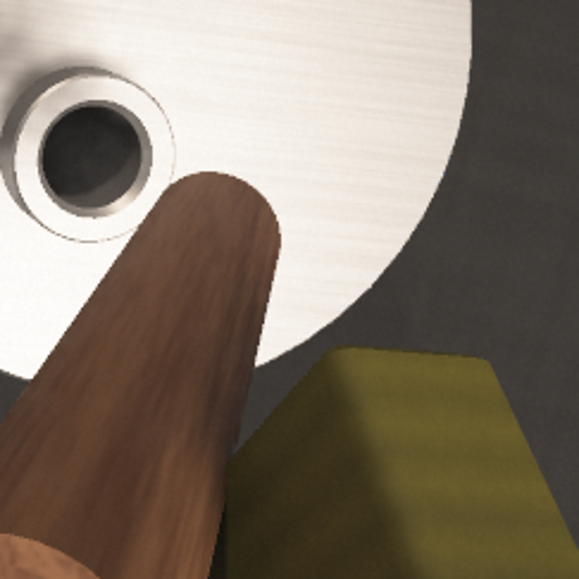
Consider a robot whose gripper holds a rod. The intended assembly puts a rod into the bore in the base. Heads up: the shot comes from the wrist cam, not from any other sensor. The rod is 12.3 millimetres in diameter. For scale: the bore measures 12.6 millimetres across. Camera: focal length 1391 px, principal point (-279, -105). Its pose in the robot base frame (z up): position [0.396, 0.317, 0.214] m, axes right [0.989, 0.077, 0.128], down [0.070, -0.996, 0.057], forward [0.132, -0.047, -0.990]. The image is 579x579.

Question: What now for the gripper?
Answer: Swing the rod's tail end 31.8° to the right and 3.9° toward the bottom of the picture, pivoting on its tip. Then push it straight in.
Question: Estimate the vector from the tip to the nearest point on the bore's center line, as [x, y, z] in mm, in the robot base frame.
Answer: [0.2, 0.0, 0.0]
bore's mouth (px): (95, 159)
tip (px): (214, 233)
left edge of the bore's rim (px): (44, 160)
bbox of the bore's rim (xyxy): [44, 107, 145, 210]
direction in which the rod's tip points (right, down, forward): [0.41, 0.02, 0.91]
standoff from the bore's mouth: 30.2 mm
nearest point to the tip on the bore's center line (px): (215, 234)
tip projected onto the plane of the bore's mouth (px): (93, 158)
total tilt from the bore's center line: 32.1°
